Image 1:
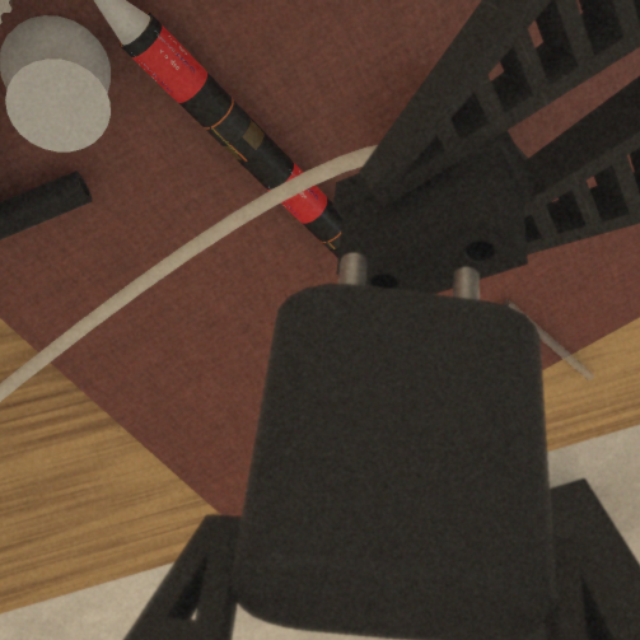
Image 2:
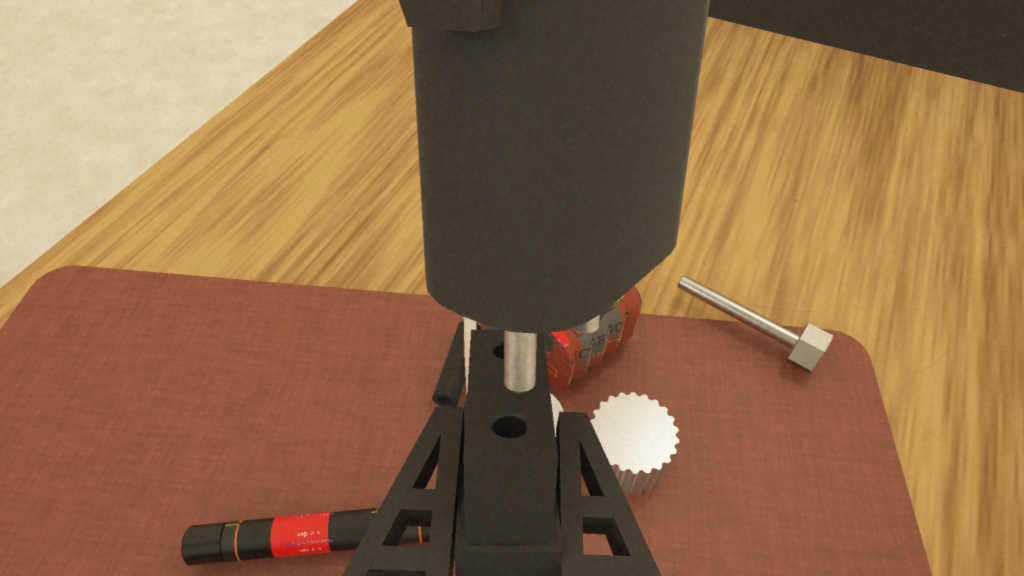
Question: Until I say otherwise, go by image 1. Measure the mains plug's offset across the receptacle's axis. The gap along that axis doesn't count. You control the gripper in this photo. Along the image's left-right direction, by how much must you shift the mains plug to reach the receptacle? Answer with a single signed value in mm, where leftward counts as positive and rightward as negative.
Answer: -3.5 mm

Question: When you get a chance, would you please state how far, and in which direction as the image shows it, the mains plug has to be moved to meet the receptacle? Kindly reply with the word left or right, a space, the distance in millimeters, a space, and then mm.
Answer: right 3.5 mm

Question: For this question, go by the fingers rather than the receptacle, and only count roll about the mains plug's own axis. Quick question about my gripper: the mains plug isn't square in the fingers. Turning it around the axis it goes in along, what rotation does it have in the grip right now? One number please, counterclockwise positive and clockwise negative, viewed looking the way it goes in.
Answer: -5.4°

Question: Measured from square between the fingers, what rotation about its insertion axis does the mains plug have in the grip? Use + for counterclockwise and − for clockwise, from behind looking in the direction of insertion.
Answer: -5.4°

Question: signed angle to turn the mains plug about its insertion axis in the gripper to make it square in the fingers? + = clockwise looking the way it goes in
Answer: -5.4°

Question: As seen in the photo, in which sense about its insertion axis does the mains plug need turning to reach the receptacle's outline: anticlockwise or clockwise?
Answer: anticlockwise

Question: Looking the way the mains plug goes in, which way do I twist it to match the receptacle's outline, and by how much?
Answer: Counterclockwise, 35.7°

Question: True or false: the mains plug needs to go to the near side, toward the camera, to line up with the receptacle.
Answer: False

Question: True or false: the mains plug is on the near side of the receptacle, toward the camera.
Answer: True
